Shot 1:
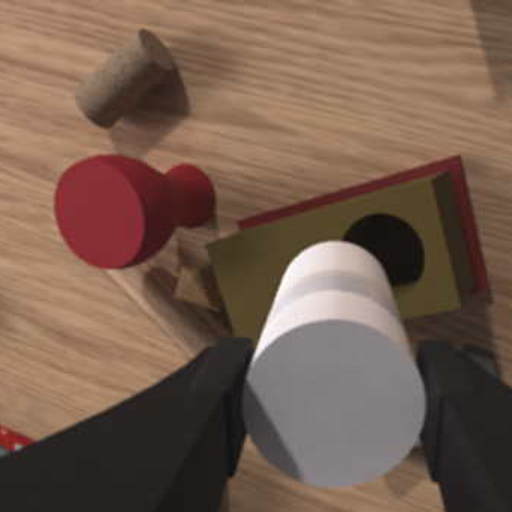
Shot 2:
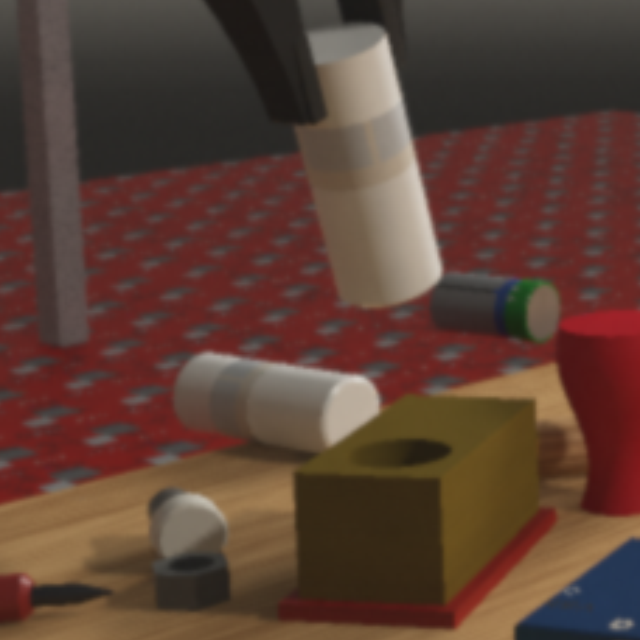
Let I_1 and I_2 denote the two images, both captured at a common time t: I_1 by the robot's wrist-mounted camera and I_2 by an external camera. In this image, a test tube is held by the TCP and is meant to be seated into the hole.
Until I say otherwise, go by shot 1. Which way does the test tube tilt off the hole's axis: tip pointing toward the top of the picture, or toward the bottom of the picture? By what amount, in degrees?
Down, 2°

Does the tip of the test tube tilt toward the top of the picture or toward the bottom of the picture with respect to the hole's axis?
Down

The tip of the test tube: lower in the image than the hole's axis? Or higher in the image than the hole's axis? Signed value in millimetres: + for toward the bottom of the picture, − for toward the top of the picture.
+0.1

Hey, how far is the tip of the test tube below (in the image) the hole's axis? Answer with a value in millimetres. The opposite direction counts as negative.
+0.1

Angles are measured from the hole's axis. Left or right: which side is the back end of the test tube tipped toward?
Right

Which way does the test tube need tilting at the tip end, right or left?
Right

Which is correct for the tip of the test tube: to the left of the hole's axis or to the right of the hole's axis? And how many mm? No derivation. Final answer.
Right, 0.3 mm

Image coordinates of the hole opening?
(380, 258)

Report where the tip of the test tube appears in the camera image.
(335, 295)

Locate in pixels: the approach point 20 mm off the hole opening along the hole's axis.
(363, 271)

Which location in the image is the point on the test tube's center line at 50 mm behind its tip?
(334, 360)

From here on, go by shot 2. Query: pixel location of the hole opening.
(398, 453)

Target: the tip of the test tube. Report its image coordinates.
(390, 284)

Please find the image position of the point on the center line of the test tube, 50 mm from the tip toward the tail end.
(349, 118)

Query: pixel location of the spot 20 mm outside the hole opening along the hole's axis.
(395, 382)

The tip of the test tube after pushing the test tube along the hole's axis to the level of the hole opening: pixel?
(397, 453)

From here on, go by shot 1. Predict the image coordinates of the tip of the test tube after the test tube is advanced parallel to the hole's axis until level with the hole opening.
(381, 258)
